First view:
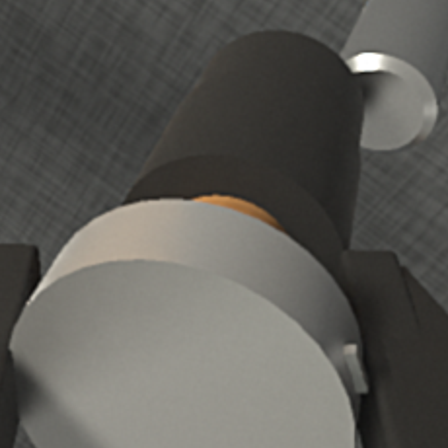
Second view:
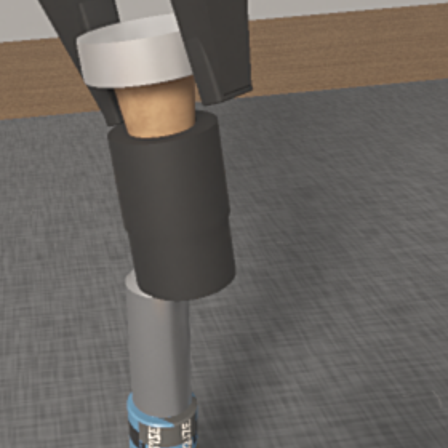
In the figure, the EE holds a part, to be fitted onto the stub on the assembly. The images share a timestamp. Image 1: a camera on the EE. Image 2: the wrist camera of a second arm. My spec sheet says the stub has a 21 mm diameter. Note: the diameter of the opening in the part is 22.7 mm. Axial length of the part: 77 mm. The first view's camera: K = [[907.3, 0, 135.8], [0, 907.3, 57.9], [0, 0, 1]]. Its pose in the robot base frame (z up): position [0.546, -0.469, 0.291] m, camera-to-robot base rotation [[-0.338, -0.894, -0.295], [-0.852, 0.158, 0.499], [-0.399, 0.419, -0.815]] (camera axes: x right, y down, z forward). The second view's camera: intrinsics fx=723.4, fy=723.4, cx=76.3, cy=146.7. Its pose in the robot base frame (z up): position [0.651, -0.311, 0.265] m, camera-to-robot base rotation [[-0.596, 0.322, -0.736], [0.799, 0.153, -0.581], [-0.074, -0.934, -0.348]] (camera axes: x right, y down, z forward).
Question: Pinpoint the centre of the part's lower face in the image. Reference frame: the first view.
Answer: (279, 106)
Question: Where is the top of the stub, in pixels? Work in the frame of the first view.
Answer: (376, 110)
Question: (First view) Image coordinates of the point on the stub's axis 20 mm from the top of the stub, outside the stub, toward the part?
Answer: (354, 166)
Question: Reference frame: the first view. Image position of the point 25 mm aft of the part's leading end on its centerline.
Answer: (255, 173)
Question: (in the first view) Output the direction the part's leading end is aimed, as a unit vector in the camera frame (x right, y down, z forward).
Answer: [0.29, -0.38, 0.88]
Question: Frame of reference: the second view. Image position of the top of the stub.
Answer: (156, 274)
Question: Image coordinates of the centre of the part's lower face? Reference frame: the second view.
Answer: (186, 276)
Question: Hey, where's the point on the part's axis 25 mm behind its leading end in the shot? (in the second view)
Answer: (173, 201)
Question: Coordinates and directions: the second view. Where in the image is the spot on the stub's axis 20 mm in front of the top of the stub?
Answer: (154, 220)
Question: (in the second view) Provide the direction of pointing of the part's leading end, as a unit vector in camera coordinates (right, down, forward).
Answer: [0.19, 0.94, 0.28]
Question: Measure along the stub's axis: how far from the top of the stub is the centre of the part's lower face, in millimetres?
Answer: 7.6 mm
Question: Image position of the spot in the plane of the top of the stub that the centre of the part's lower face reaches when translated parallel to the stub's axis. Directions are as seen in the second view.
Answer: (186, 297)
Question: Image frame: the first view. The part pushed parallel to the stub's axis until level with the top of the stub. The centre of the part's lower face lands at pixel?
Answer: (290, 88)
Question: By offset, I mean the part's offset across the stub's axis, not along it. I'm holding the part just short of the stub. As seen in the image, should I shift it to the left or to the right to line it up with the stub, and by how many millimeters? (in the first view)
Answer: To the right, 16.0 mm
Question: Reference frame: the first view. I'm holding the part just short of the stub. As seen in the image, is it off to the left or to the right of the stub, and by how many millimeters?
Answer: To the left, 16.0 mm
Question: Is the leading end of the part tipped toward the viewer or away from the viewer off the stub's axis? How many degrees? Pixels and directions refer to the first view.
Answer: 5° away
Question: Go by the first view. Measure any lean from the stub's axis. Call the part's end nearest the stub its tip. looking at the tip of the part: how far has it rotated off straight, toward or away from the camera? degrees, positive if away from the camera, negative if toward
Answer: +5°
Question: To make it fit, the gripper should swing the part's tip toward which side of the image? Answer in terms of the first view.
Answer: Right
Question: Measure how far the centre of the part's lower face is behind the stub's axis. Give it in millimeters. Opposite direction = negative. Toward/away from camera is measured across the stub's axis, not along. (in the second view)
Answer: -13.6
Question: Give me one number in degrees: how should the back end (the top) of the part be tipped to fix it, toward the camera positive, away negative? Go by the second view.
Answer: +3°
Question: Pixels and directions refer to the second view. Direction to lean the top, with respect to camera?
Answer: Toward the camera.
